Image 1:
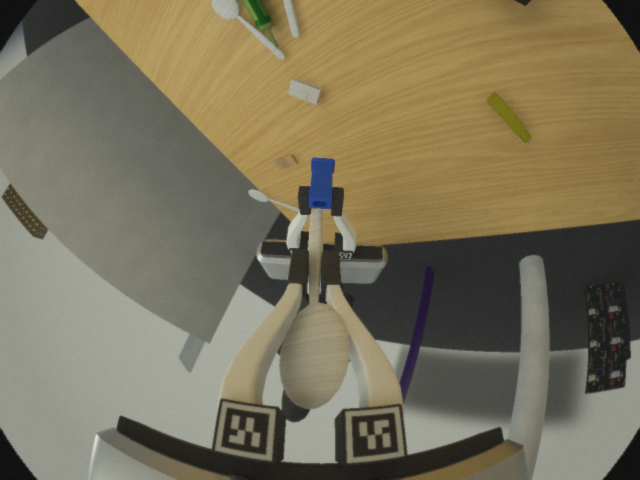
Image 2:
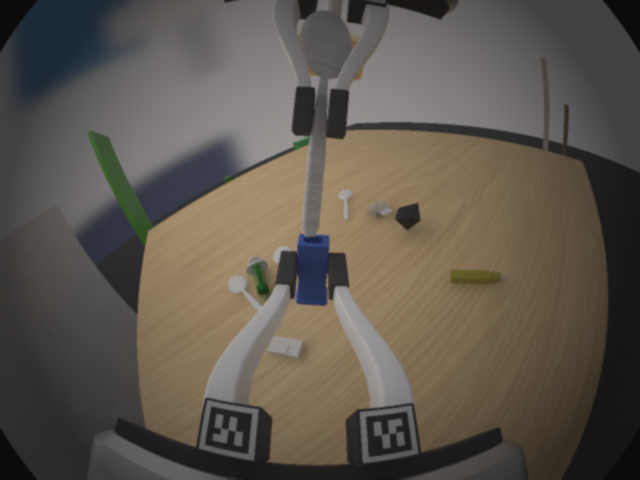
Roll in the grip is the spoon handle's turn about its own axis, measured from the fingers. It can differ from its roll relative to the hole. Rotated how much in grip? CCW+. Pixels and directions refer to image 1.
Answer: +29°
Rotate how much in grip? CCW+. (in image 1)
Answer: -29°
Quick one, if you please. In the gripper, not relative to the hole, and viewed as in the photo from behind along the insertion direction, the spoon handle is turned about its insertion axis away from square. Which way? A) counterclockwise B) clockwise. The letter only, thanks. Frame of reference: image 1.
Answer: A
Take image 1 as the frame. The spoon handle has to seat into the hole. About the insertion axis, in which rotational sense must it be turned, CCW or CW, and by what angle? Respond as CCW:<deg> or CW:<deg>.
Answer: CW:29
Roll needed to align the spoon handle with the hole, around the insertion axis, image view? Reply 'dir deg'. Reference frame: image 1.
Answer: cw 29
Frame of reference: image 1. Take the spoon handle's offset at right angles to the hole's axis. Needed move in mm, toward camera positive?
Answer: 2 mm
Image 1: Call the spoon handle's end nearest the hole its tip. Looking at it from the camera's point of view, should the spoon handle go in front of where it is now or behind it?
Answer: front
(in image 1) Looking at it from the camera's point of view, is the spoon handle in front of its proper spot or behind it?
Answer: behind
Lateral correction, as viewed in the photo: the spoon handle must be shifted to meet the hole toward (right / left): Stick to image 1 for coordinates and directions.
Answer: Right
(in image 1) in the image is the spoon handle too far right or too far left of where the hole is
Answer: too far left
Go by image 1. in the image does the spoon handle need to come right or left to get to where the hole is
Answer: right
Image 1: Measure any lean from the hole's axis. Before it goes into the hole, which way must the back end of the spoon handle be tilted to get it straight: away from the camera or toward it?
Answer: The back end must be tilted 20° away from the camera.
